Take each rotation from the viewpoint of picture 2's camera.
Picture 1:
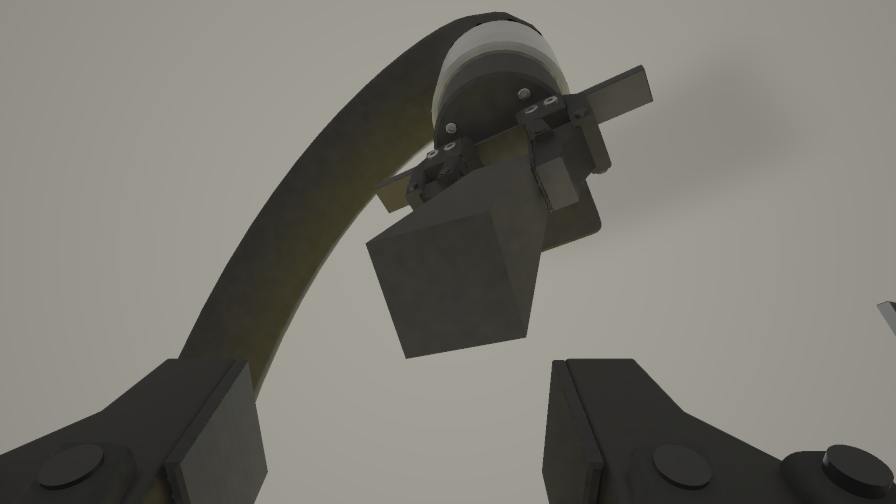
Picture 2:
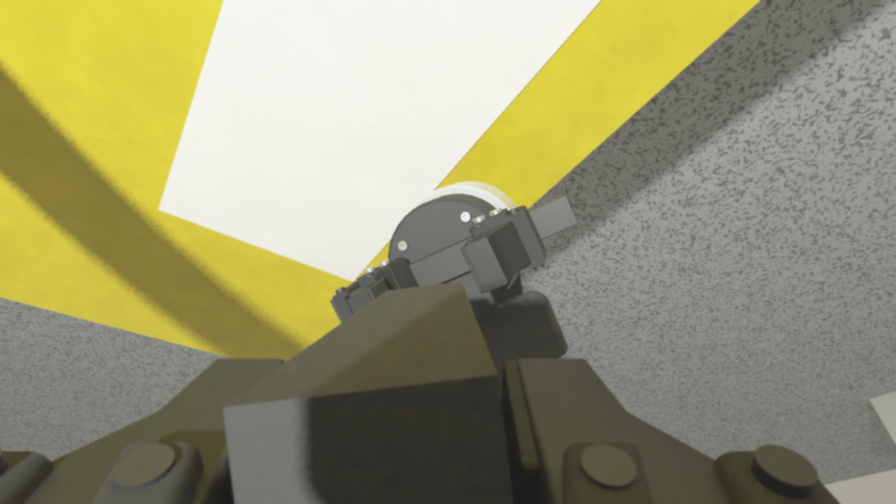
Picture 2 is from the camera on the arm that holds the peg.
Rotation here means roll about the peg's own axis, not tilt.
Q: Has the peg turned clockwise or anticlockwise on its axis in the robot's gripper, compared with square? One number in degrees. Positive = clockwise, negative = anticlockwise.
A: -7
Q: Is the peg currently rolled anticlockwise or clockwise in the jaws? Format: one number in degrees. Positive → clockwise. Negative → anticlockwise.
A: -7
